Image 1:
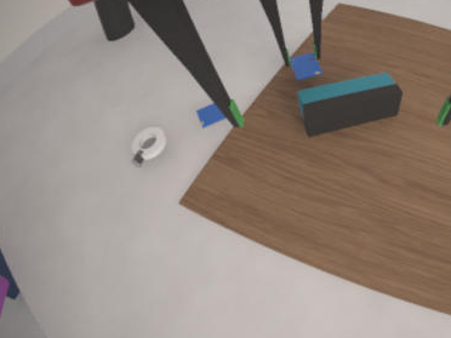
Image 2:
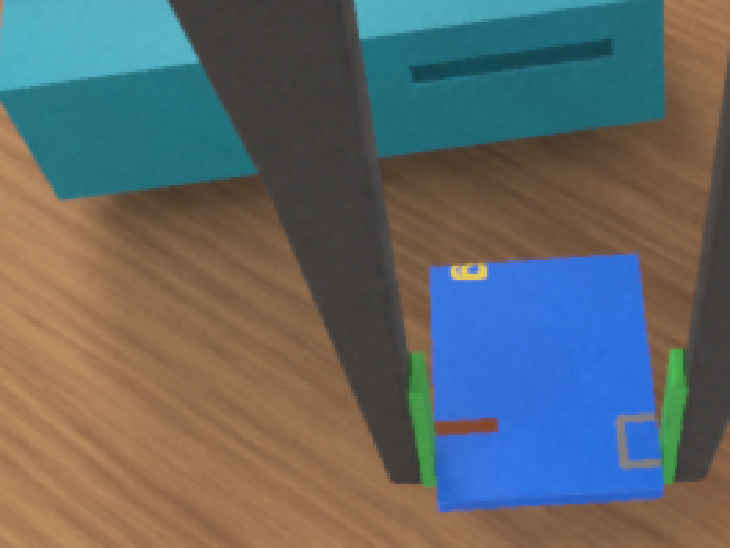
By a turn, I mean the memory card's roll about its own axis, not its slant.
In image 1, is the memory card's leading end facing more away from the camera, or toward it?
Toward
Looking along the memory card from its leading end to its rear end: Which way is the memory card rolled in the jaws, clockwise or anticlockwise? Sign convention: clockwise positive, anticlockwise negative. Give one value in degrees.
0
